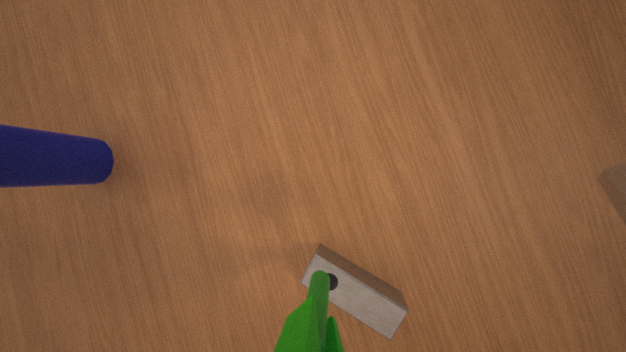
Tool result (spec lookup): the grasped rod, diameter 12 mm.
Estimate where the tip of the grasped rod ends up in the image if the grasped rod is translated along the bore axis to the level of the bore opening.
[323, 267]
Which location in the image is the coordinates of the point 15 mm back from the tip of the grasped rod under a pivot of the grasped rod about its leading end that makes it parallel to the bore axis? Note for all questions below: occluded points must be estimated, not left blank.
[316, 292]
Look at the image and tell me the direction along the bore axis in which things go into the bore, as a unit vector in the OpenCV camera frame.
[0.17, 0.00, 0.99]
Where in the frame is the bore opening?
[329, 281]
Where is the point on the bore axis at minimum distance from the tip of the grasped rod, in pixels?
[326, 295]
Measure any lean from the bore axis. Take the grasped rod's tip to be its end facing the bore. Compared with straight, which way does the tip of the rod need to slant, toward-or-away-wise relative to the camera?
Away from the camera
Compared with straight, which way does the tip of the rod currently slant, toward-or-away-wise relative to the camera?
Toward the camera
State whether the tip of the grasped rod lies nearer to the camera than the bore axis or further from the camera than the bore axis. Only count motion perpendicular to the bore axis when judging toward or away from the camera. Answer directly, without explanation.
nearer
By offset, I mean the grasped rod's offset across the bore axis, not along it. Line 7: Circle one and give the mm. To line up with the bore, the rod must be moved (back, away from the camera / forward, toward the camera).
Back, away from the camera, 8.5 mm
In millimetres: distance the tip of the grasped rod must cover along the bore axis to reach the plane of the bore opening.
18.3 mm
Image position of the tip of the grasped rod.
[320, 279]
